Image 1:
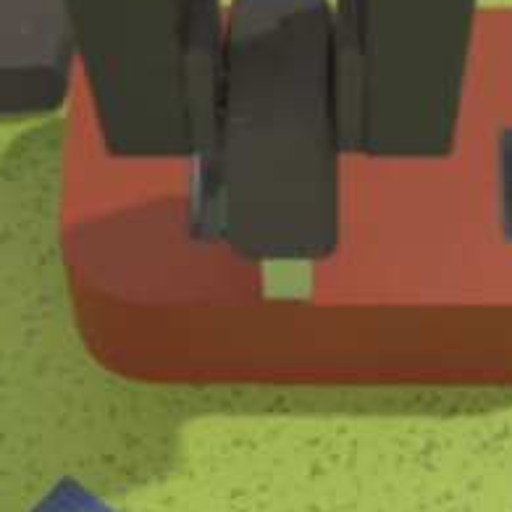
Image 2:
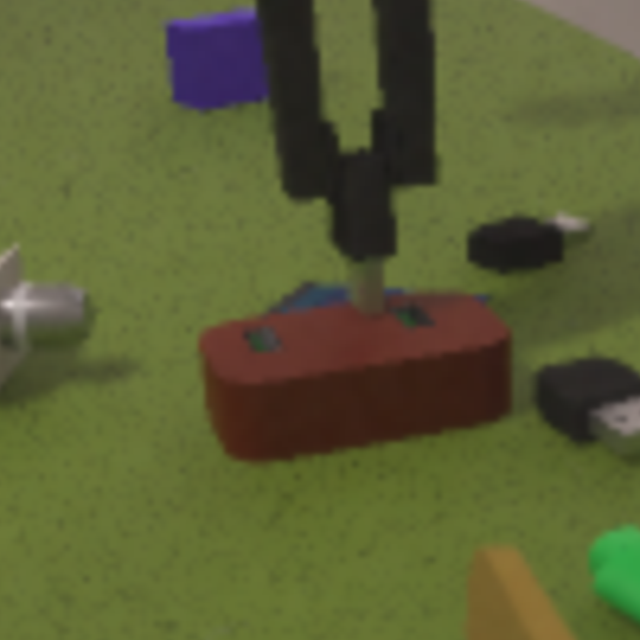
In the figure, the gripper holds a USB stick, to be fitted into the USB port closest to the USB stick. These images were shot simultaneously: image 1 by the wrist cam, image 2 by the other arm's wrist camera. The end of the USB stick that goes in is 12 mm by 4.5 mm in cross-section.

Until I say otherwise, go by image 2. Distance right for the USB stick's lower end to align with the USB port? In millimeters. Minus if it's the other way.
+8.4
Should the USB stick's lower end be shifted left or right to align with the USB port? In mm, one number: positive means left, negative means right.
-8.4
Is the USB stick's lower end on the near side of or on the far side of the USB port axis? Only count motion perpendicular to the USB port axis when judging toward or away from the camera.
far side
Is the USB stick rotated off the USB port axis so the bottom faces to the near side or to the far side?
near side
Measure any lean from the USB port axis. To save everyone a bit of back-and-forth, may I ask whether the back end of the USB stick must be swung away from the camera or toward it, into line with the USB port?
Toward
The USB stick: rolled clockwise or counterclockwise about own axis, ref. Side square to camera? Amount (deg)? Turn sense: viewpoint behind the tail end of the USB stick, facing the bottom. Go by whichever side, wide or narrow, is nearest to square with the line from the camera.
Unclear from this view: probably between 7.0 degrees clockwise and 43.0 degrees counterclockwise. I'd look again from closer, or from another side.
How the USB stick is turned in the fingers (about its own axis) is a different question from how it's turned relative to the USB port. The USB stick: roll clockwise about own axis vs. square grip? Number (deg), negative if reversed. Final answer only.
0.0
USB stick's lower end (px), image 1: (288,243)
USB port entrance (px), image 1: (219,181)
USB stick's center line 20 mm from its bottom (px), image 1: (282,127)
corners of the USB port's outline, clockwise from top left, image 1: (196,128), (247,129), (244,236), (191,236)
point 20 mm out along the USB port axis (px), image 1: (209,54)
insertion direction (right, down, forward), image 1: [-0.01, 0.52, 0.86]
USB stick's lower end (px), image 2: (367,308)
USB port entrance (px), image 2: (411,316)
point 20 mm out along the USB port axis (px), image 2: (405,217)
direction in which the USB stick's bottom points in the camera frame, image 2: [0.10, 0.95, 0.29]
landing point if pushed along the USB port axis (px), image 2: (368,310)
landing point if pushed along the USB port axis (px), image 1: (288,246)
